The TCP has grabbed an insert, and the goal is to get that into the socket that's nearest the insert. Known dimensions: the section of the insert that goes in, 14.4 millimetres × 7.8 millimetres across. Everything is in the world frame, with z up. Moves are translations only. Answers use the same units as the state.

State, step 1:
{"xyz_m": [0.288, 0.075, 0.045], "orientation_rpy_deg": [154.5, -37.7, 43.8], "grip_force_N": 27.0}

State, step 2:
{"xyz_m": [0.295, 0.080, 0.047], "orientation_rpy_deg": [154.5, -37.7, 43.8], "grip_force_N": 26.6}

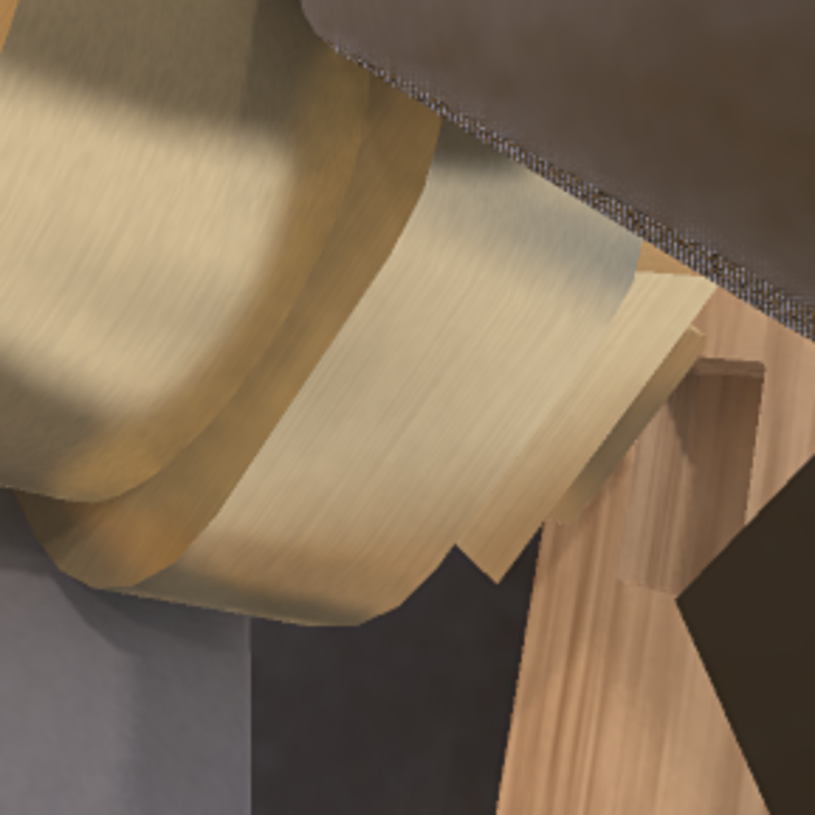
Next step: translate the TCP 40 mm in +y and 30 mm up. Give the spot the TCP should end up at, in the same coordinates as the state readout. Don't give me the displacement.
[0.295, 0.120, 0.077]

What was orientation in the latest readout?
[154.5, -37.7, 43.8]

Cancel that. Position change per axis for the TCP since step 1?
[0.007, 0.005, 0.002]
